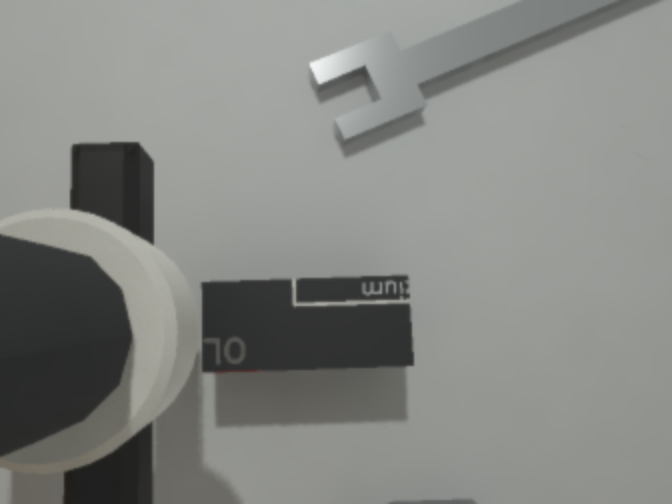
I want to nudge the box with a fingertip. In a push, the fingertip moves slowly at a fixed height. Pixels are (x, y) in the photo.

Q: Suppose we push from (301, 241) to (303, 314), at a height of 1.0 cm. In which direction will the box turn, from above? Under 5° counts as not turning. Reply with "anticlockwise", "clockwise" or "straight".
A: straight
